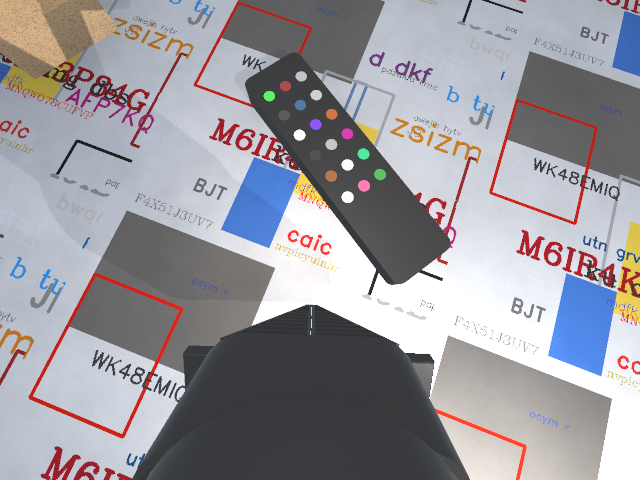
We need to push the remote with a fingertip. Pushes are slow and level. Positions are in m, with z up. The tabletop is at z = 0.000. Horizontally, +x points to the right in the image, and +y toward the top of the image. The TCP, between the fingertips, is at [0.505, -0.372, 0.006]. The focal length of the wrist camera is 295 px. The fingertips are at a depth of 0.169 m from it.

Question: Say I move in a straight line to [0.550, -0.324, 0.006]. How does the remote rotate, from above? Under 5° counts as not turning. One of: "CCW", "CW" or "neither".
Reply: CCW
